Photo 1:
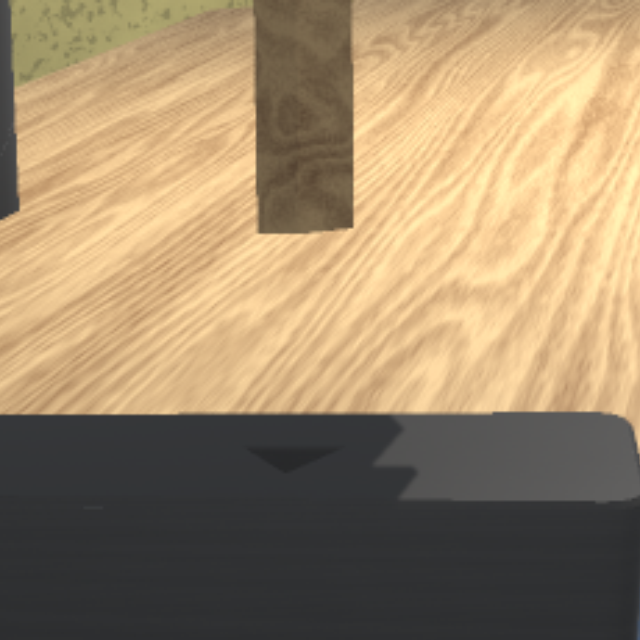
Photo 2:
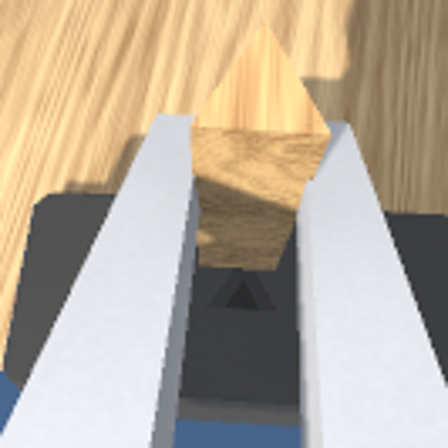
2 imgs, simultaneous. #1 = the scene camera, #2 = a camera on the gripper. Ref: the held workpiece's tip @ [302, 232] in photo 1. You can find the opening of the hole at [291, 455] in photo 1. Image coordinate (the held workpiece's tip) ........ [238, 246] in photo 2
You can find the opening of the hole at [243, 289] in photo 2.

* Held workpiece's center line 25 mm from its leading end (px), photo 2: [244, 208]
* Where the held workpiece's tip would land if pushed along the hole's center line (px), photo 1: [301, 450]
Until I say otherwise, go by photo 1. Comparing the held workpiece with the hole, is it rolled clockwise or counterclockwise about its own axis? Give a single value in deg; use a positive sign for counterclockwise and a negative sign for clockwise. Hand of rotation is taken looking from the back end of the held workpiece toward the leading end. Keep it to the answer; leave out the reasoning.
1
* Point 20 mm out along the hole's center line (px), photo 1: [291, 307]
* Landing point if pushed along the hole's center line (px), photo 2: [236, 300]
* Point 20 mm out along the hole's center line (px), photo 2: [245, 254]
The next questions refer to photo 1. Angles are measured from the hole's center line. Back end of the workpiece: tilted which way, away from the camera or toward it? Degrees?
Away from the camera, 9°
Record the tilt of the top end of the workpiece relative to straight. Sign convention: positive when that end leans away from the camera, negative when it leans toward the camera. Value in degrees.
9°
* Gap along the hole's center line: 29 mm
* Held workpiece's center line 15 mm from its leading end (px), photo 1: [301, 110]
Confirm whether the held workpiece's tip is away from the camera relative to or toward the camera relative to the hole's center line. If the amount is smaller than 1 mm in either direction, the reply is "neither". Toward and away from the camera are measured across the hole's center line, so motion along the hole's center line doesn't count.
Away
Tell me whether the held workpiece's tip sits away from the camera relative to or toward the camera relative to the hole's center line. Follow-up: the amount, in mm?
Away, 2 mm
